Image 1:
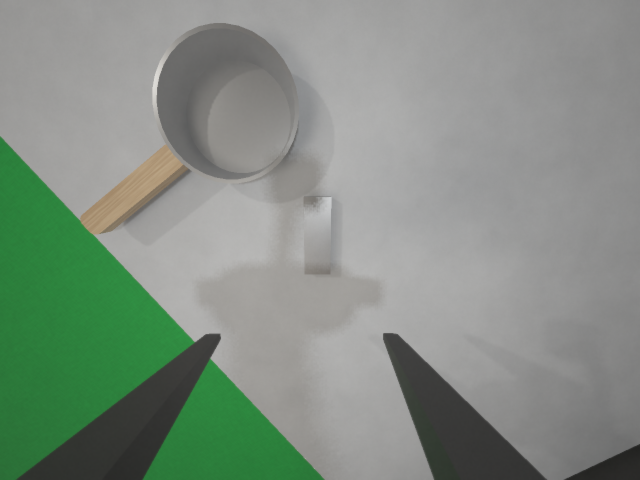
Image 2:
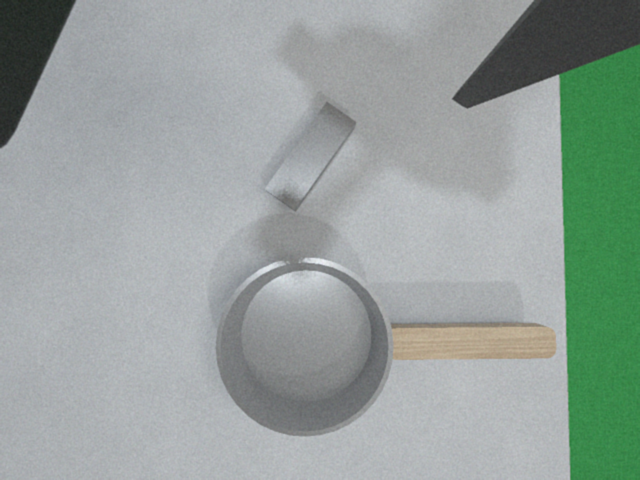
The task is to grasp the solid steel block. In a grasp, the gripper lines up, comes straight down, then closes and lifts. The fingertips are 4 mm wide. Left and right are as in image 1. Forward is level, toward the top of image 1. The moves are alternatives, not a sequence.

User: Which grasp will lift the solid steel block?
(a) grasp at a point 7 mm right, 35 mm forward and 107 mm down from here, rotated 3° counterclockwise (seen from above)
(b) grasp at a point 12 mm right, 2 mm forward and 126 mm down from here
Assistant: (b)
